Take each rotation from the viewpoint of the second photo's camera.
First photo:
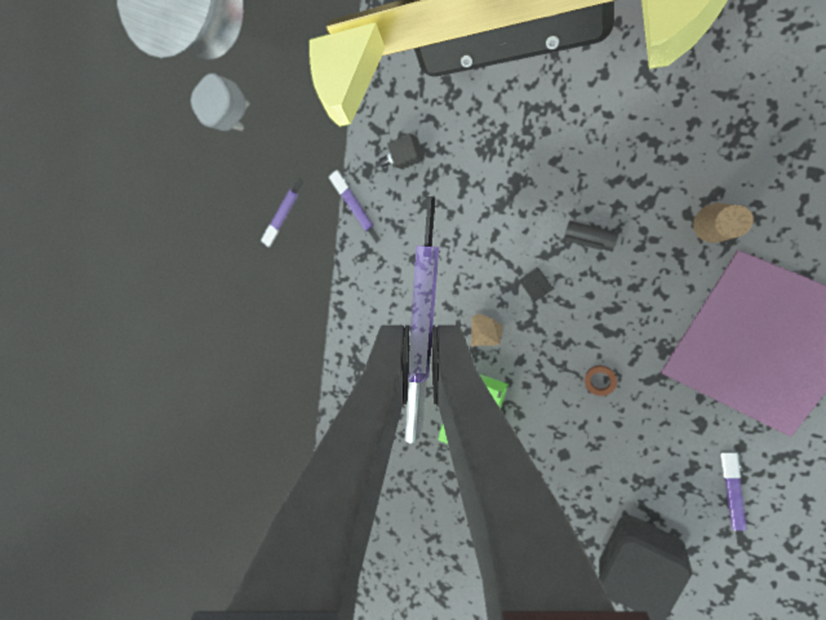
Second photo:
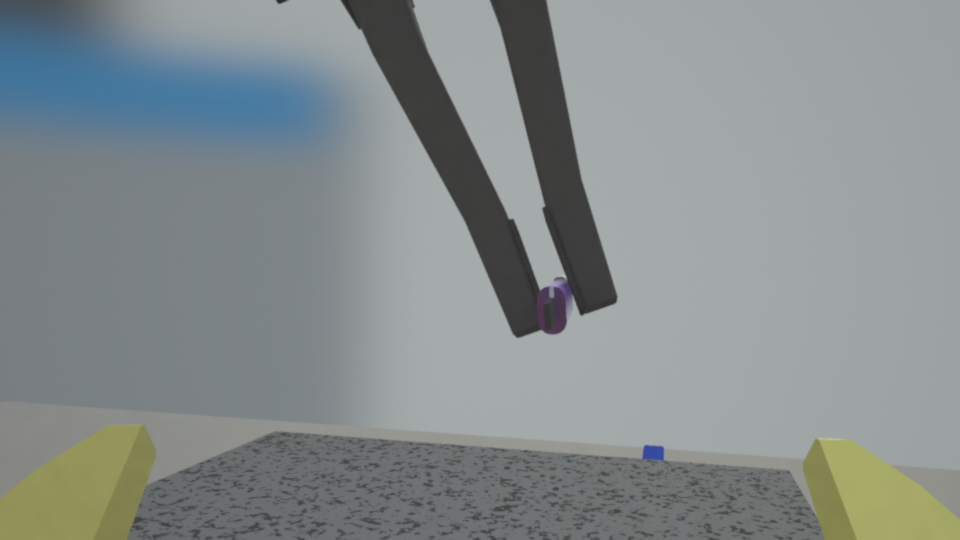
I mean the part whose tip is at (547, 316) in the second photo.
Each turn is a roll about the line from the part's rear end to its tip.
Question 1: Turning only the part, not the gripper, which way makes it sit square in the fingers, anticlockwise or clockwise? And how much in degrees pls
anticlockwise, 16°
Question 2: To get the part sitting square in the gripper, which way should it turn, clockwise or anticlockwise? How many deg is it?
anticlockwise, 16°
